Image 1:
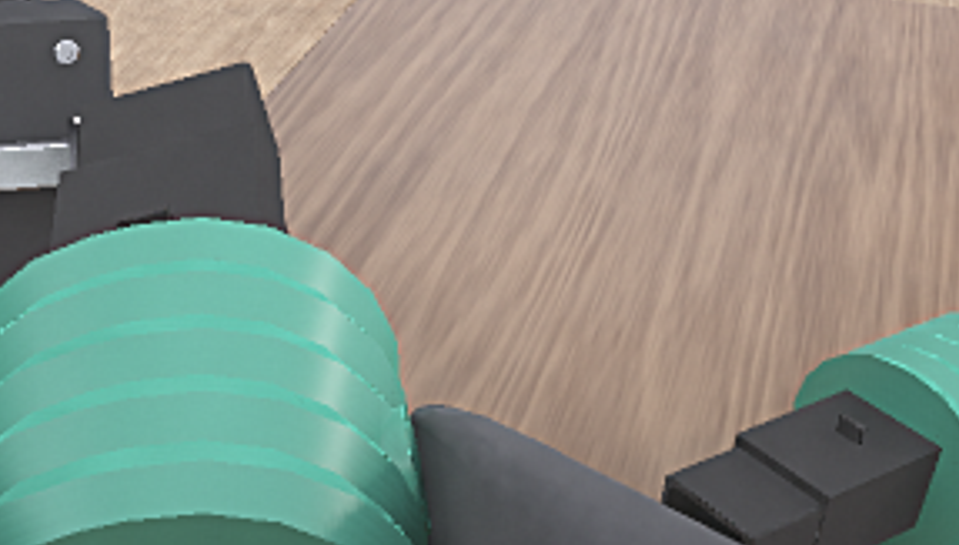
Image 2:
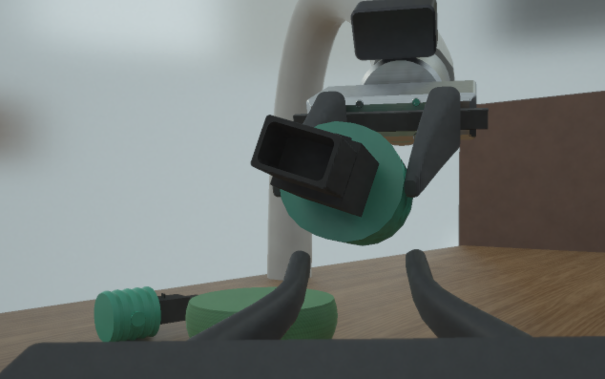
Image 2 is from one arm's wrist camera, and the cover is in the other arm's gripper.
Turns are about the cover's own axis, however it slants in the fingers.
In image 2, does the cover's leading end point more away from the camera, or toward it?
Toward
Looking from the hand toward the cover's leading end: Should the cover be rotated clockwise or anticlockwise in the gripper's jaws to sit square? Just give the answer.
Clockwise
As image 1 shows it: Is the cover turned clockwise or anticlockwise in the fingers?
Anticlockwise
